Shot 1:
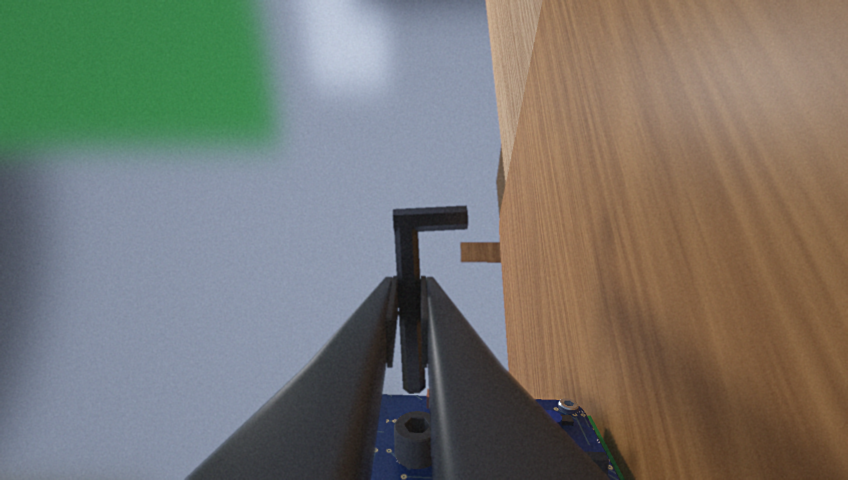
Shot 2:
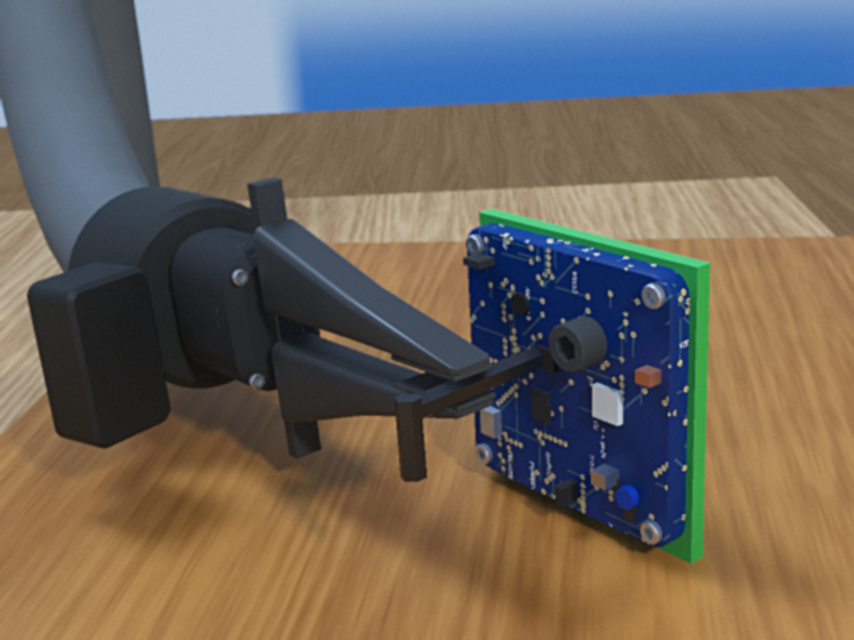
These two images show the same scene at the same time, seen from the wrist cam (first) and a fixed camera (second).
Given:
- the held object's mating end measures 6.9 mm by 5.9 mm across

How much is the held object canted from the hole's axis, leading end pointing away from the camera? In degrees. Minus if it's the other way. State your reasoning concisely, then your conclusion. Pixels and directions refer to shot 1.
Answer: If it were straight, the held object would be seen about 57° from end-on
It's seen about 65° from end-on
Its tail end leans 65 - 57 = 8° farther from the camera, so its leading end points closer to the camera
Answer: -8
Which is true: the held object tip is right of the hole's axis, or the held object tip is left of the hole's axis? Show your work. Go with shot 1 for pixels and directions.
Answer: Leading end at x=414, y=389, hole at x=417, y=424
Gap along the axis ≈ 11.6 mm
Pushed straight in, it lands at x=414, y=424
Its miss has a component of 2.3 px left
Scale that way ≈ 3.36 px/mm
Offset = 2.3 / 3.36 = 0.7 mm
Answer: left
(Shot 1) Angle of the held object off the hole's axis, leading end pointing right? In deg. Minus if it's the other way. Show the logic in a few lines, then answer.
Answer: Leading end at x=414, y=389
50 mm back along its center line: x=405, y=218
If it were straight, that would be at x=412, y=220
The difference has a component of 6.8 px left
At about 3.66 px/mm, that's 6.8 / 3.66 = 1.9 mm
Its tail end leans asin(1.9 / 50) = 2° that way, so its leading end points right
Answer: +2
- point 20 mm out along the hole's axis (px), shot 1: x=416, y=363
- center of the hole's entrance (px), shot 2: x=565, y=349
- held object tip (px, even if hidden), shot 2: x=535, y=358
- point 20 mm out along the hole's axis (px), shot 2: x=512, y=369
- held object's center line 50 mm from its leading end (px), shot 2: x=406, y=412
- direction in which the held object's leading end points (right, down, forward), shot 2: [0.69, -0.24, 0.69]
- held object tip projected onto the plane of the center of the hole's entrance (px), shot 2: x=565, y=346
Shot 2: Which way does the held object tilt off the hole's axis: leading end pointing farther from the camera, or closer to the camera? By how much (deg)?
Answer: farther, 8°
